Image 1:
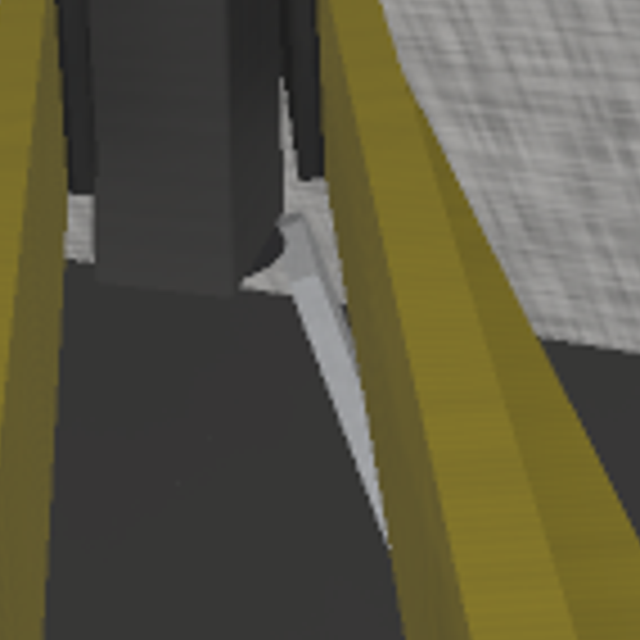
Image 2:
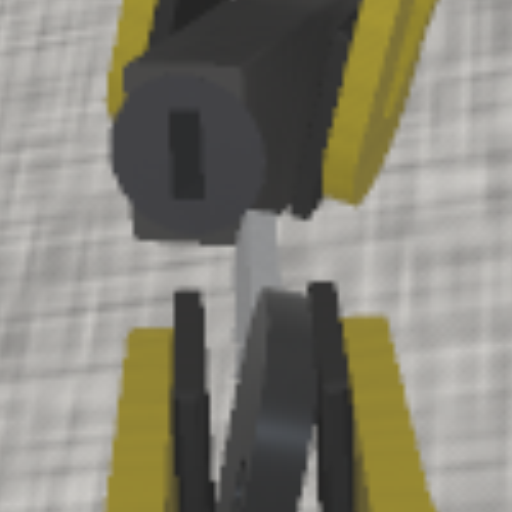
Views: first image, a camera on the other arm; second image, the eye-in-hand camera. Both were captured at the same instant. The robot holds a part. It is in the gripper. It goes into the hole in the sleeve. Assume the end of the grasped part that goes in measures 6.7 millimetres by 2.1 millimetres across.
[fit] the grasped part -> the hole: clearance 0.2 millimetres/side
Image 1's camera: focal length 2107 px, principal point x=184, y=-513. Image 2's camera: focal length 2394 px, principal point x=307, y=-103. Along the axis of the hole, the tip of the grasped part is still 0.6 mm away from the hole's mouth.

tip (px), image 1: x=288, y=219
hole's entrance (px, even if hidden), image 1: x=192, y=242
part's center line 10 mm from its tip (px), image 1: x=339, y=353
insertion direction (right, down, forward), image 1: [-0.03, -1.00, -0.08]
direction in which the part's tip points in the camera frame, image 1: [-0.36, -0.93, 0.00]
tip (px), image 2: x=251, y=240
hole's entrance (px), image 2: x=186, y=154
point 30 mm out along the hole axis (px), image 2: x=22, y=283
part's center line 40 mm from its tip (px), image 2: x=263, y=460
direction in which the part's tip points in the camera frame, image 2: [-0.04, -0.19, 0.98]
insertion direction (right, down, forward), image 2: [0.30, -0.18, 0.94]
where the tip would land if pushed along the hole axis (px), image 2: x=254, y=238
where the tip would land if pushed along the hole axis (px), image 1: x=288, y=211
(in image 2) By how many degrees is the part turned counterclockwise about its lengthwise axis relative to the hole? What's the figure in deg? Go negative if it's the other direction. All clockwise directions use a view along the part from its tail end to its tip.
-14
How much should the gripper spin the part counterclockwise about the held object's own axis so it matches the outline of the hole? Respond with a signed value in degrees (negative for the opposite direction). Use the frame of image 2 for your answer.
14
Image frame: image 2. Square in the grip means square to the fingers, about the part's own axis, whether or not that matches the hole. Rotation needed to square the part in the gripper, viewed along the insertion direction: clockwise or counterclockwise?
Counterclockwise
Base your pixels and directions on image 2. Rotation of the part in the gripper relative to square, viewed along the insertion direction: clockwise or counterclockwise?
Clockwise
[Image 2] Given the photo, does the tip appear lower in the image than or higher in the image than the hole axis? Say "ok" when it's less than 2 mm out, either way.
lower
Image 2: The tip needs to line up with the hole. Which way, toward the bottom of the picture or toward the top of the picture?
up
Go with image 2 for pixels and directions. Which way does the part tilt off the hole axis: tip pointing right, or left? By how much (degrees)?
left, 20°
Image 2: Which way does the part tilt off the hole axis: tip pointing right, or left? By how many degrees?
left, 20°
